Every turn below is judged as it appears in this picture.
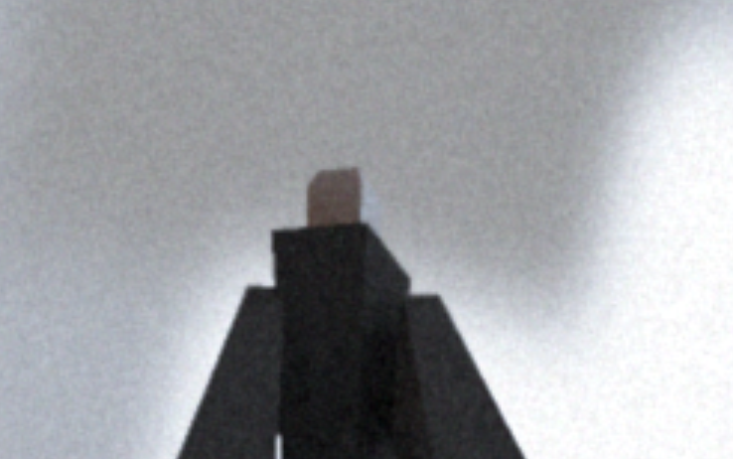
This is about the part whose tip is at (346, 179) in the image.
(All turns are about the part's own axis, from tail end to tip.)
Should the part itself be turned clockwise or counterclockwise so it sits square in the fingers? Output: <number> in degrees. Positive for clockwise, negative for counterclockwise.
19.6
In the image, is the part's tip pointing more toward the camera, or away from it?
away
